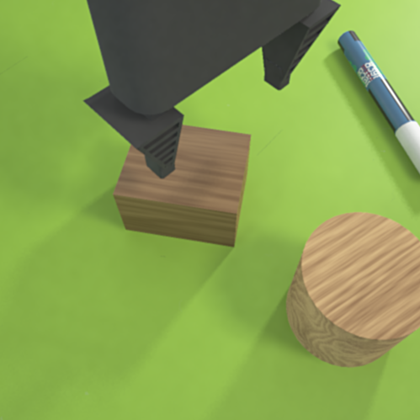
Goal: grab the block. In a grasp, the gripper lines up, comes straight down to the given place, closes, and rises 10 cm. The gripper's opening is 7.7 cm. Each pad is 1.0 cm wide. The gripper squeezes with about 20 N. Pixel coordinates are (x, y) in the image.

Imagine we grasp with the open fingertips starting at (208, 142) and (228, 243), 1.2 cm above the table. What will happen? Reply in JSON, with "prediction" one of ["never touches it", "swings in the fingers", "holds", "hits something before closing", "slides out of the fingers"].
{"prediction": "holds"}
